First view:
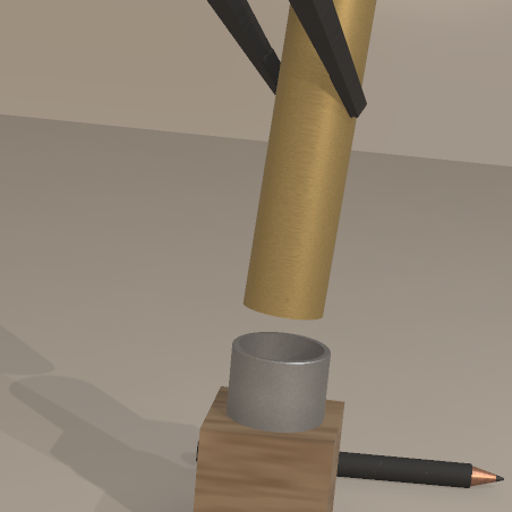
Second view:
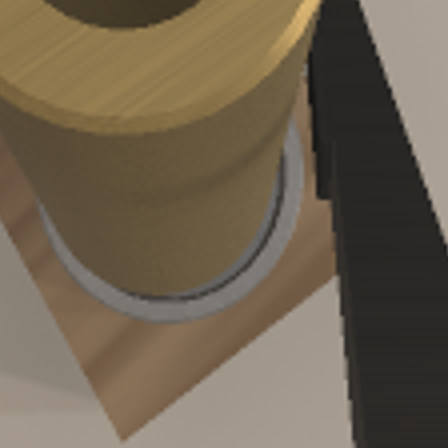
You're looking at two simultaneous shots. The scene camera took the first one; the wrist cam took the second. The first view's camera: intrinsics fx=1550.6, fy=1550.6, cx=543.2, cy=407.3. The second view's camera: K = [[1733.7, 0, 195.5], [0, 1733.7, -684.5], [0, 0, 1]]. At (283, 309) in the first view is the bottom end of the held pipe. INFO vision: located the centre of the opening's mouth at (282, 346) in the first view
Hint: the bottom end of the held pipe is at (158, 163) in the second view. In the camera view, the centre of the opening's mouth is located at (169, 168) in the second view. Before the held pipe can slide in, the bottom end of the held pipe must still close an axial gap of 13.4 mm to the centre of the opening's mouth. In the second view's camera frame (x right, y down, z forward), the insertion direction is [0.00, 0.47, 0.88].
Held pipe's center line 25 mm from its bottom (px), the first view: (294, 238)
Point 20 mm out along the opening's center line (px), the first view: (287, 291)
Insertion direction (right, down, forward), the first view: [-0.15, 0.93, 0.33]
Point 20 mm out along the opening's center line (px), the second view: (166, 162)
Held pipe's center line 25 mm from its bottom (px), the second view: (153, 128)
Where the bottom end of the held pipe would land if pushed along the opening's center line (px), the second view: (160, 167)
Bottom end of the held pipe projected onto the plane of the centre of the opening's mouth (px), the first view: (279, 345)

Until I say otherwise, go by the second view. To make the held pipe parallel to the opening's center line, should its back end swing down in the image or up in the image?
Down

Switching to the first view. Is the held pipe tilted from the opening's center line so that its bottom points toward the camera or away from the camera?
Toward

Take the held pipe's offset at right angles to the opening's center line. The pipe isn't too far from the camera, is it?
Yes, it is.
